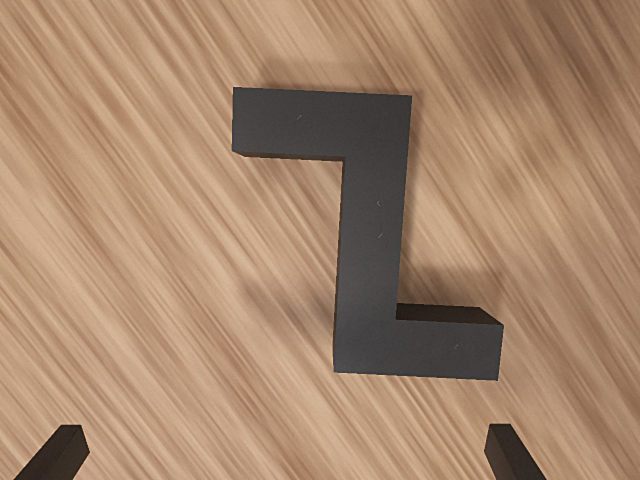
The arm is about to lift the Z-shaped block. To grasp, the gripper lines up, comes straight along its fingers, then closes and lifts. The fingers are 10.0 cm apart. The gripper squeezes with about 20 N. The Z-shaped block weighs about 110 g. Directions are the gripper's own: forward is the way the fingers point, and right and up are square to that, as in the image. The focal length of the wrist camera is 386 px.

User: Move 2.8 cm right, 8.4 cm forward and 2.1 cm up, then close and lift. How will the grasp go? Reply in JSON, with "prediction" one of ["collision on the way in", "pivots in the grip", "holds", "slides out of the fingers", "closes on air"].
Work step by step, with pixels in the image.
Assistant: Open fingertips: (249, 237) and (481, 235)
Their height above the table: 1.0 cm
Way in: clear.
The fingers overlap it by 1.6 cm from their tips.
Width at the pads: 2.3 cm
Once gripped, the pads press on it head-on.
Weight: about 110 g
Center of mass: (367, 236)
The pads can hold that.
Answer: {"prediction": "holds"}
